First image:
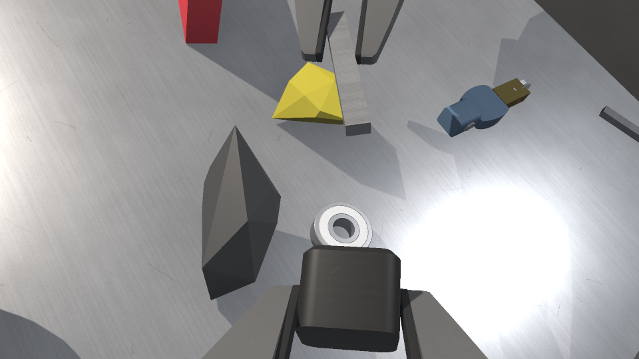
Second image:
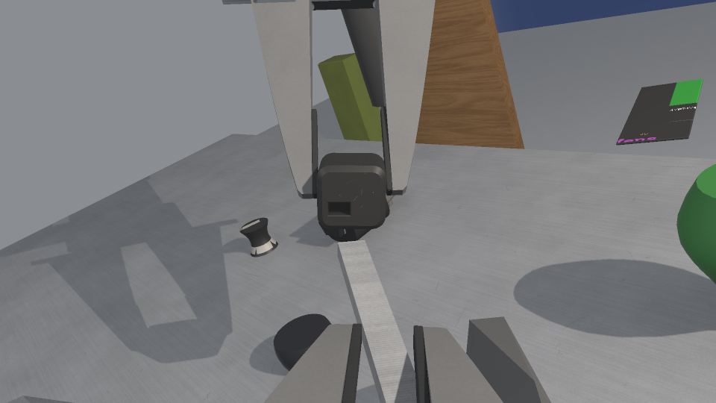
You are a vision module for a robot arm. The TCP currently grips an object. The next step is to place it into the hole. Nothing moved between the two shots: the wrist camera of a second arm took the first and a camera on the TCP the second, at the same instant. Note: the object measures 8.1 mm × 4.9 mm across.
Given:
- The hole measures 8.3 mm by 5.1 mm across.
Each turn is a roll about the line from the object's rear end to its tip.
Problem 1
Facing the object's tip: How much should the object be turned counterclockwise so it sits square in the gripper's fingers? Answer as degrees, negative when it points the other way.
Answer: -2
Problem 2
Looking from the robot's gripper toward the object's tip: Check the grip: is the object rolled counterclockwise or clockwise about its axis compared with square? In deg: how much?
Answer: 2° clockwise
